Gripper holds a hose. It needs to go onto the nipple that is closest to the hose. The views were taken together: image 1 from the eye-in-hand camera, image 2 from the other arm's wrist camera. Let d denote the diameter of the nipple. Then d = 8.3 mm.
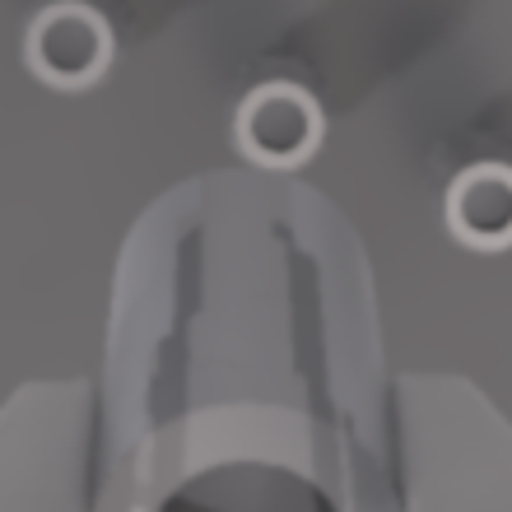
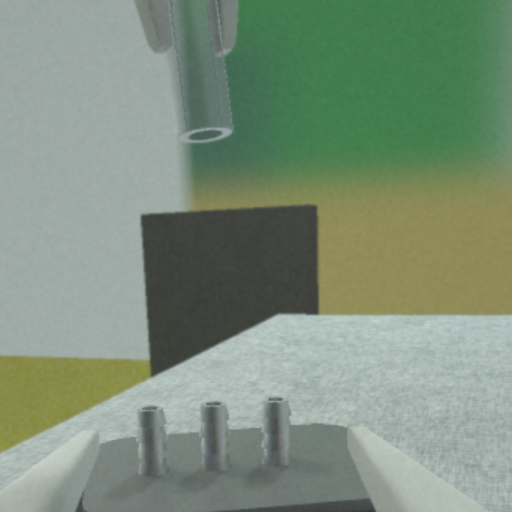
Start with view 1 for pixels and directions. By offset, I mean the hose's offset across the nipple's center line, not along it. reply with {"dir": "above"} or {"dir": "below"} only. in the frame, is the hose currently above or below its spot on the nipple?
{"dir": "below"}
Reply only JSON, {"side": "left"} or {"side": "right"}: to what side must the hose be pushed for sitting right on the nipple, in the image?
{"side": "right"}
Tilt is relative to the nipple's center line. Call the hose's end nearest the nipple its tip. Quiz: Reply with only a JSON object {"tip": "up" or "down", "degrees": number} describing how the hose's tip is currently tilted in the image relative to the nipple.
{"tip": "up", "degrees": 8}
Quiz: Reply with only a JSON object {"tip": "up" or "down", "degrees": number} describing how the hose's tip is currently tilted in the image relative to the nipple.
{"tip": "up", "degrees": 8}
